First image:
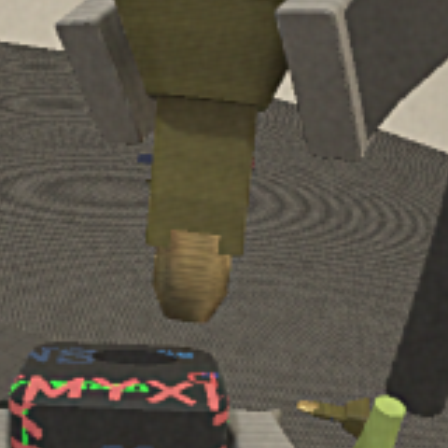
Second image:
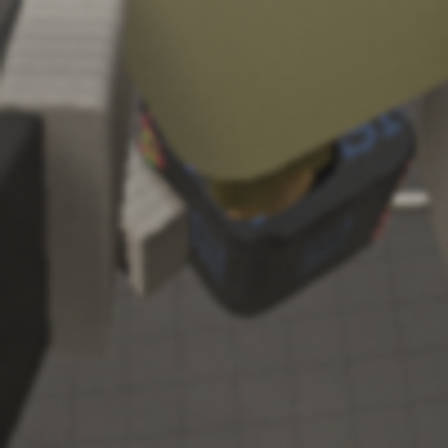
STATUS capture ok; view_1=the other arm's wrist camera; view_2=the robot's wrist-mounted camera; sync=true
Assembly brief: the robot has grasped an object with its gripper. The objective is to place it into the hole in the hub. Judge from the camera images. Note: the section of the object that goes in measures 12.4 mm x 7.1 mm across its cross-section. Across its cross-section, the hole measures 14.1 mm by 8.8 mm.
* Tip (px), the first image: (186, 319)
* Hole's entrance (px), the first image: (134, 356)
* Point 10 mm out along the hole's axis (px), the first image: (136, 296)
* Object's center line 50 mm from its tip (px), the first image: (214, 16)
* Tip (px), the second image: (265, 200)
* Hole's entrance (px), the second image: (296, 164)
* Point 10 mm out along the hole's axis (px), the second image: (304, 133)
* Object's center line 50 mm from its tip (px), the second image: (289, 24)
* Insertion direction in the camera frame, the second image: [0.02, 0.46, 0.89]
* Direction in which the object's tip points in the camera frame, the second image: [0.05, 0.41, 0.91]
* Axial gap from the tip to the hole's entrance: 5.8 mm
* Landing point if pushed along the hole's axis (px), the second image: (262, 216)
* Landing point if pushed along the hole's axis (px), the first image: (184, 353)
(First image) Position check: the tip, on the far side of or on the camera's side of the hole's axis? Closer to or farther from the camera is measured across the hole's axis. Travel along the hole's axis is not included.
Far side
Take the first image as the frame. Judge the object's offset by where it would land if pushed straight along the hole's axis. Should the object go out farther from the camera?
No
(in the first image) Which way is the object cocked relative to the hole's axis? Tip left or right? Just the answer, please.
Left
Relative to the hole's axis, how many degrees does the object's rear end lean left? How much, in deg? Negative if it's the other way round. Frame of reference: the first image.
-3.2
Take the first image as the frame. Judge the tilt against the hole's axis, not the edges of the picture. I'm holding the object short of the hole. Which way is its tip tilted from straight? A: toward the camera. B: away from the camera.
A
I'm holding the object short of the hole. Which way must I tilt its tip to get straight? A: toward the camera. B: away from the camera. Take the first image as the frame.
B
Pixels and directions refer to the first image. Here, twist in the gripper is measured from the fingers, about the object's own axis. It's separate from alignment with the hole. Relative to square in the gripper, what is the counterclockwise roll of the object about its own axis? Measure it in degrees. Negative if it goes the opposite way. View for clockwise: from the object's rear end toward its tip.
29.6
